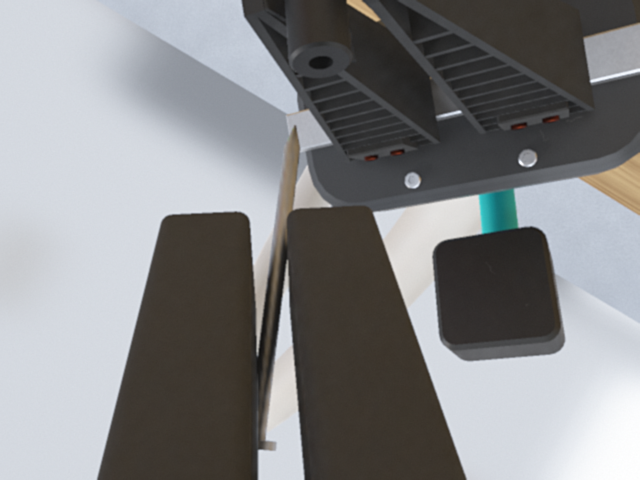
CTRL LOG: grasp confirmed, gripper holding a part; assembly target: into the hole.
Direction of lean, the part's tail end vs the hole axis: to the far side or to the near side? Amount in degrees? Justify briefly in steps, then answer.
If it were straight, the part would be seen about 64° from end-on
It's seen about 62° from end-on
Its tail end leans 64 - 62 = 2° to the near side, so its tip points to the far side
=> 2° to the near side
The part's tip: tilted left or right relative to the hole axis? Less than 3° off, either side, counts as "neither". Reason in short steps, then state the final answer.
Tip at (295, 125)
30 mm back along its center line: (268, 340)
If it were straight, that would be at (310, 341)
The difference has a component of 41.0 px left
At about 7.94 px/mm, that's 41.0 / 7.94 = 5.2 mm
Its tail end leans asin(5.2 / 30) = 10° that way, so its tip points right
=> Right
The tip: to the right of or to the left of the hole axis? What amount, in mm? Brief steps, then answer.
Tip at (295, 125), hole at (321, 62)
Gap along the axis ≈ 4.2 mm
Pushed straight in, it lands at (293, 98)
Its miss has a component of 30.4 px left
Scale that way ≈ 7.44 px/mm
Offset = 30.4 / 7.44 = 4.1 mm
=> 4.1 mm left
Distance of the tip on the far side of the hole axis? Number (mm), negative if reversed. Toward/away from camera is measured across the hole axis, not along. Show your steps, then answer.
Tip at (295, 125), hole at (321, 62)
Gap along the axis ≈ 4.2 mm
Pushed straight in, it lands at (293, 98)
Its miss has a component of 33.5 px to the far side
Scale that way ≈ 3.86 px/mm
Offset = 33.5 / 3.86 = 8.7 mm
=> 8.7
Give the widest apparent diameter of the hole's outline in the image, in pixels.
25
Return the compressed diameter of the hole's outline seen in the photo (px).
14
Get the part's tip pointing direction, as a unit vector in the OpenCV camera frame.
[0.10, -0.95, 0.29]
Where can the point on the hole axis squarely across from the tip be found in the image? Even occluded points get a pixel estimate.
(323, 92)
